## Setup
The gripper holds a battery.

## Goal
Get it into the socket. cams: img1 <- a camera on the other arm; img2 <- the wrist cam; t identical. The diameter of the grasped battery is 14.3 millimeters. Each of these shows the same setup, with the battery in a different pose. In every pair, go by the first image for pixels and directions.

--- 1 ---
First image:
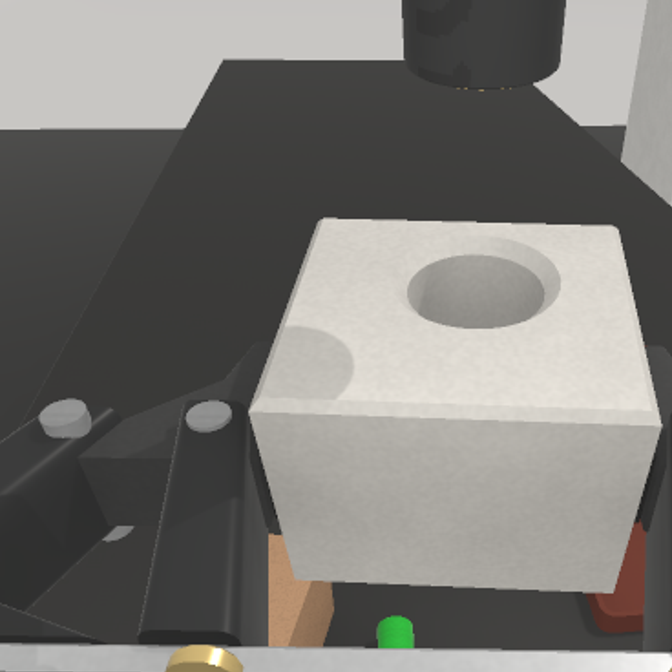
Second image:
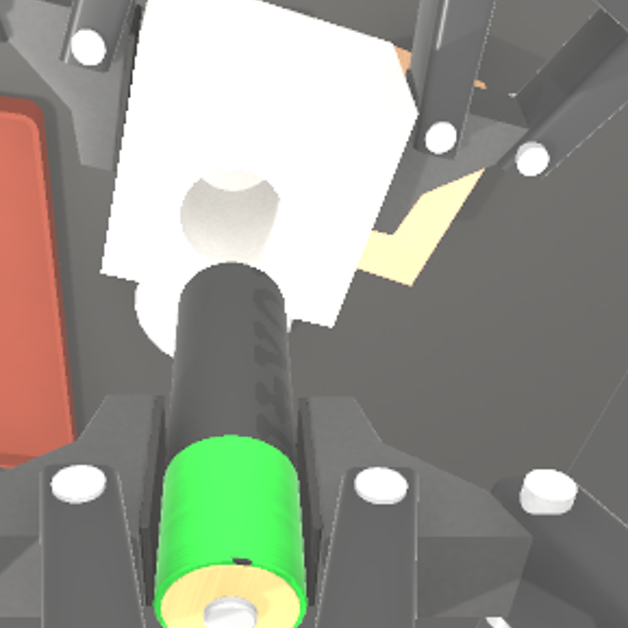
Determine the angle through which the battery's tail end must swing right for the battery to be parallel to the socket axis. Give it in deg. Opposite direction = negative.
0
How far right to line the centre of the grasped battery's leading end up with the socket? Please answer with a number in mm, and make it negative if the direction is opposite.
0
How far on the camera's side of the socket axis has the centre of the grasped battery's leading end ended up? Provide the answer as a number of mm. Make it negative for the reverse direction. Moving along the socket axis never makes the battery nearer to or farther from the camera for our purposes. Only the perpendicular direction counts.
0

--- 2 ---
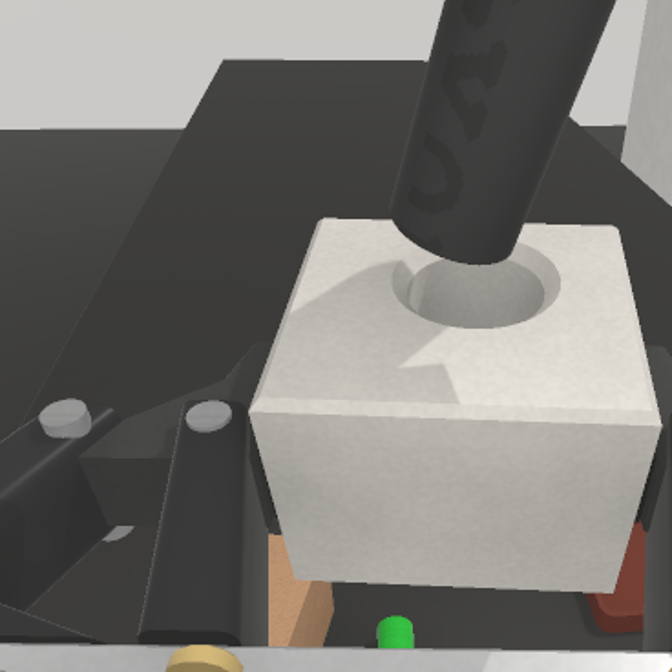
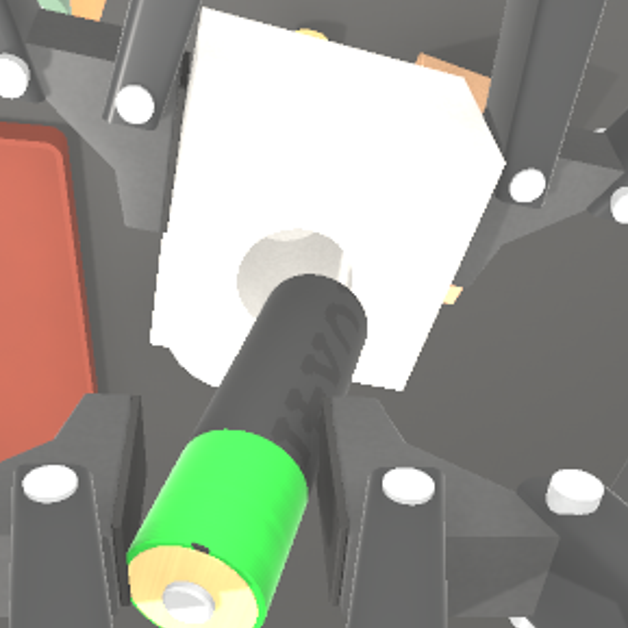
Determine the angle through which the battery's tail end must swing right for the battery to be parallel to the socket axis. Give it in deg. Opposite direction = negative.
-17
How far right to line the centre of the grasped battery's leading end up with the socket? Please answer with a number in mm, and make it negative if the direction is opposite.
3
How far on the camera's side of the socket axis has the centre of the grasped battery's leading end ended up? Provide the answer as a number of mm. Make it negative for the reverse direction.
-1

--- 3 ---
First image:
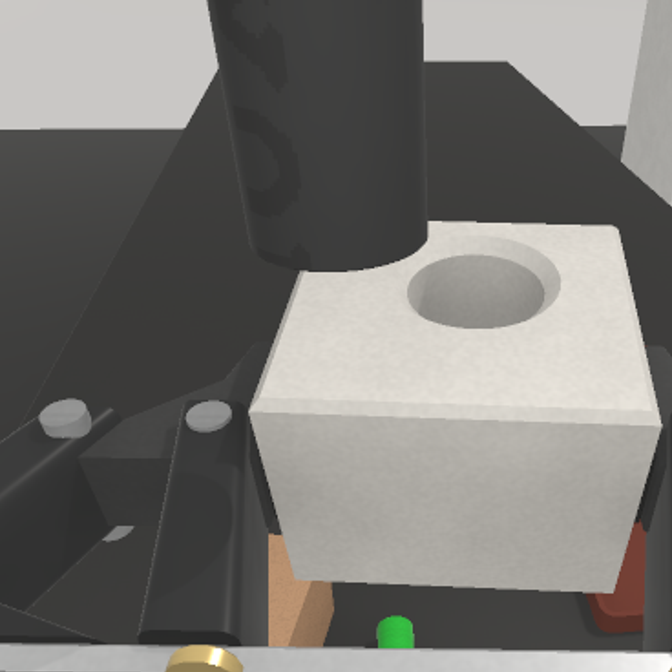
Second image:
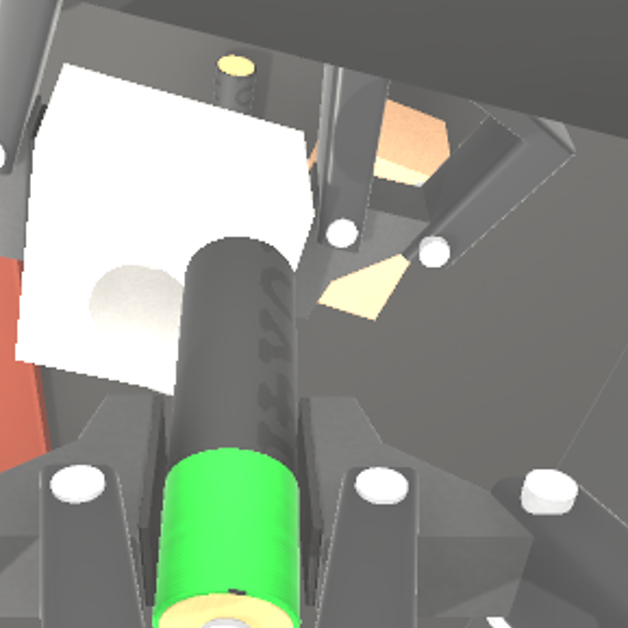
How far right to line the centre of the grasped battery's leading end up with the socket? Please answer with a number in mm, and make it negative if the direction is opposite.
13
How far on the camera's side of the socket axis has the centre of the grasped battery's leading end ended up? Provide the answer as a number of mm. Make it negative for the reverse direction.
18

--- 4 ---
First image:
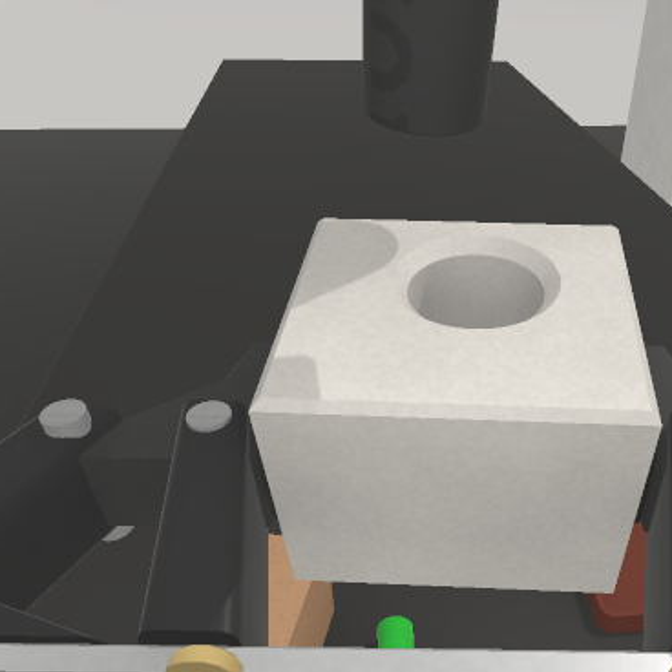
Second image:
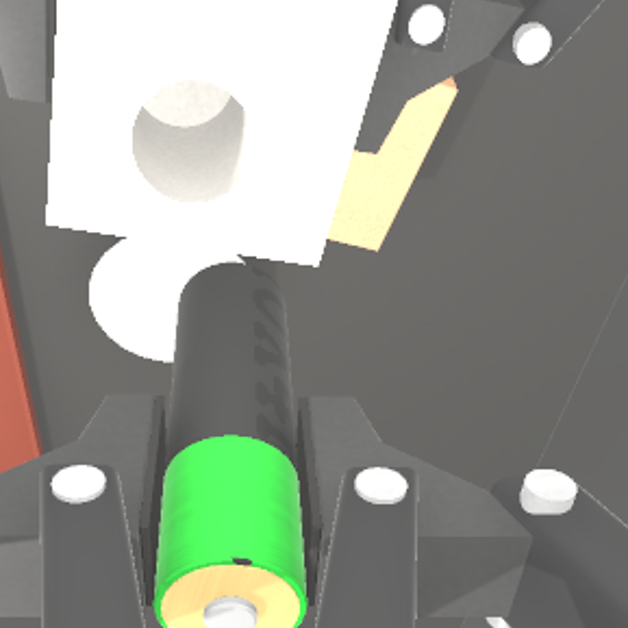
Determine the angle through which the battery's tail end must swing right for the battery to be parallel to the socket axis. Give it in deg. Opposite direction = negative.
-5
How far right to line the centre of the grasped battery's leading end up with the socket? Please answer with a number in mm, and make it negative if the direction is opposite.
6
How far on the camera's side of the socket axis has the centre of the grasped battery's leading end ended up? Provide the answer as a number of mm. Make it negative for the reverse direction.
-15
